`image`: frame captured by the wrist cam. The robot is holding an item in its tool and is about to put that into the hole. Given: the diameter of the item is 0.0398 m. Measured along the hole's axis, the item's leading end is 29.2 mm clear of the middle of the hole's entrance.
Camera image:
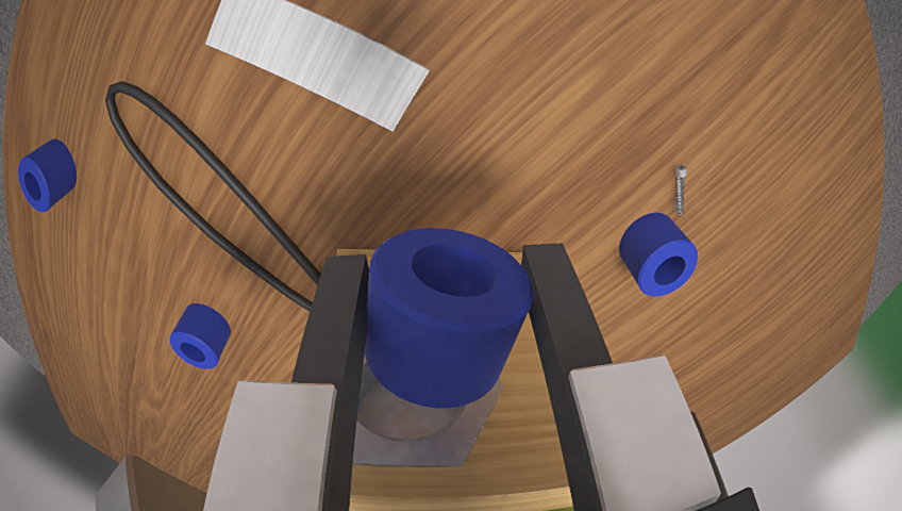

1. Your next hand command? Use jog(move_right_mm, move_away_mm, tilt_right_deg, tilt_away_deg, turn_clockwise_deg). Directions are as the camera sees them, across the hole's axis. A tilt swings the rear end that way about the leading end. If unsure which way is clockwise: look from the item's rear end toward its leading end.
jog(-8.8, 6.3, -8, -3, 0)
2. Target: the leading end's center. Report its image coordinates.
[434, 349]
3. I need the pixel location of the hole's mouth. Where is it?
[406, 386]
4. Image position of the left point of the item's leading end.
[364, 342]
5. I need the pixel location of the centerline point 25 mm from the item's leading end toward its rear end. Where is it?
[451, 281]
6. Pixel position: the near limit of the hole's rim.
[406, 436]
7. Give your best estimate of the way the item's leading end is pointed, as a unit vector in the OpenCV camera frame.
[-0.19, 0.82, 0.53]
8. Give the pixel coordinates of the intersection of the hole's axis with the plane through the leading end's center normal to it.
[403, 333]
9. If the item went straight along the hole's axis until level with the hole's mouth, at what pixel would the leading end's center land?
[432, 401]
